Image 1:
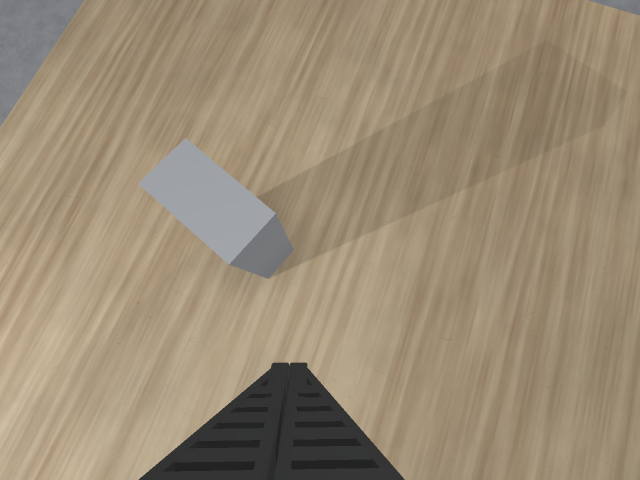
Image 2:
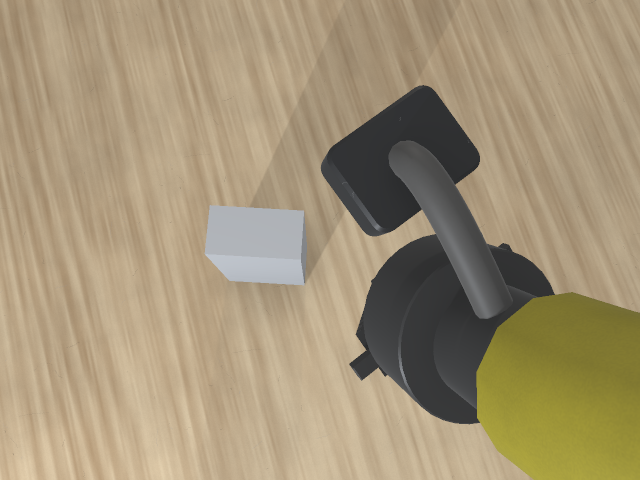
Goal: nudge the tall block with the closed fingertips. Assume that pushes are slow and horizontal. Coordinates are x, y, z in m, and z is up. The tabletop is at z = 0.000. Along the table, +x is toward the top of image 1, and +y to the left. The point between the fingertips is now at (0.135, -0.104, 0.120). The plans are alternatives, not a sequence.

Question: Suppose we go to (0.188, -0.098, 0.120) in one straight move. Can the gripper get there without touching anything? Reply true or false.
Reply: true

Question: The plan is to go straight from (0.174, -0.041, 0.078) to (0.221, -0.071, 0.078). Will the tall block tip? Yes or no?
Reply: Yes

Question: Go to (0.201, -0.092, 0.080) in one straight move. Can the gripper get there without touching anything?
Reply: No.

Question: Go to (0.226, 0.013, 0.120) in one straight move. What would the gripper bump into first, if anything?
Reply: Nothing
